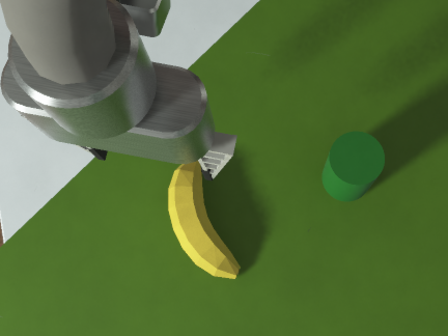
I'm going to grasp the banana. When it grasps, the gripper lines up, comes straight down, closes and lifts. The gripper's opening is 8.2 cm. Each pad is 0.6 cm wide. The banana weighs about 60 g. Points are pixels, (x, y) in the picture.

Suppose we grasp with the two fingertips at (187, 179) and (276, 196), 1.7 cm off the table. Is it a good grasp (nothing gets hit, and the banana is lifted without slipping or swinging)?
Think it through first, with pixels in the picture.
Way in: a finger hits the banana at (184, 181).
Answer: No
